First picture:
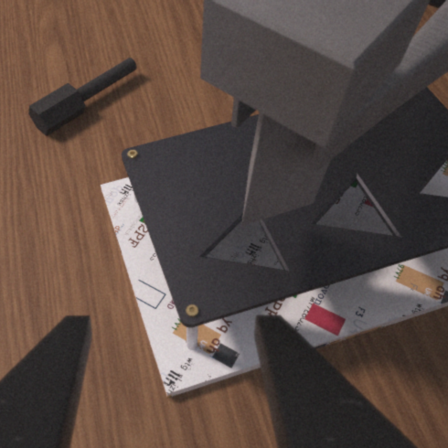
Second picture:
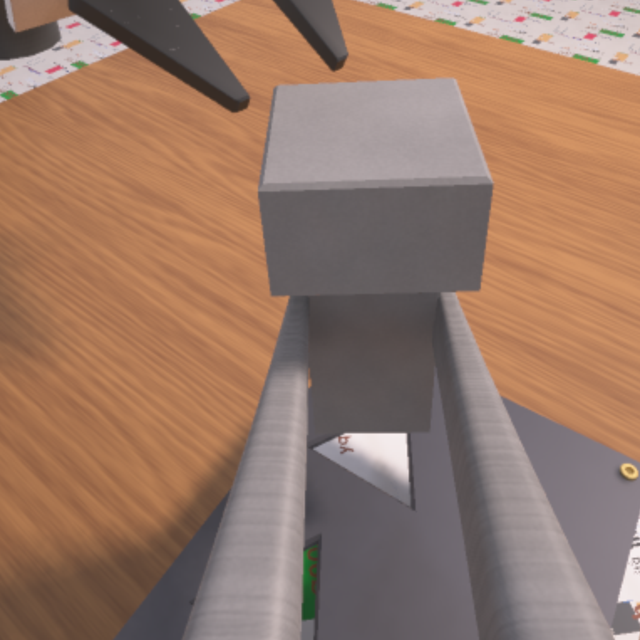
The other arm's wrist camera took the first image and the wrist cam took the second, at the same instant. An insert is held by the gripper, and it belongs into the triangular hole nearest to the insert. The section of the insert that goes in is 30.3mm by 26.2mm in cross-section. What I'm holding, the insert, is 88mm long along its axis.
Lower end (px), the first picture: [267, 197]
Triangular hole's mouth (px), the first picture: [247, 242]
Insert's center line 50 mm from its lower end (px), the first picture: [292, 102]
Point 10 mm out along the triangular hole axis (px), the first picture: [249, 229]
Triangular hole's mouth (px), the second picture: [375, 447]
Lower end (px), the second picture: [370, 405]
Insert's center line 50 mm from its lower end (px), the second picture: [369, 269]
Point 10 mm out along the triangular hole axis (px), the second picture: [376, 429]
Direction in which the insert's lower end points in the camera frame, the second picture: [0.06, 0.82, 0.58]
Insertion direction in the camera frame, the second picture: [0.01, 0.80, 0.60]
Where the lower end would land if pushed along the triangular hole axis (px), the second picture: [366, 463]
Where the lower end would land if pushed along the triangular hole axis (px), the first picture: [259, 238]

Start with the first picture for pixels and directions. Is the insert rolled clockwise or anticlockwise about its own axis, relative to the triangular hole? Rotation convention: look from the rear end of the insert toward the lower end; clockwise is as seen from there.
Anticlockwise

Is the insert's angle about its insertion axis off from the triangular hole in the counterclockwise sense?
Yes.

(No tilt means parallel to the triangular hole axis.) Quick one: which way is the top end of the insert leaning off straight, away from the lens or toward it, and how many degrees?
Toward the lens, 3°

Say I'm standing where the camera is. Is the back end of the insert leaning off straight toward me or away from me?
Toward

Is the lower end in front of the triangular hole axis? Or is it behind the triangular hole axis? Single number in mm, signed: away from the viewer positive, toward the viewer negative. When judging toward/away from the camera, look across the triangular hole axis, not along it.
+3.3

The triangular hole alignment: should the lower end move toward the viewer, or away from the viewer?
Toward

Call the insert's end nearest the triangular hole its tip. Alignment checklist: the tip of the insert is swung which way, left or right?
left

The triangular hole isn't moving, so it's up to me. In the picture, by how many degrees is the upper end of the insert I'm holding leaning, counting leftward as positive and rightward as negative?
-2°

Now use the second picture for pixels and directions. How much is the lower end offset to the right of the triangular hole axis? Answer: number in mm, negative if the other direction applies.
-2.3
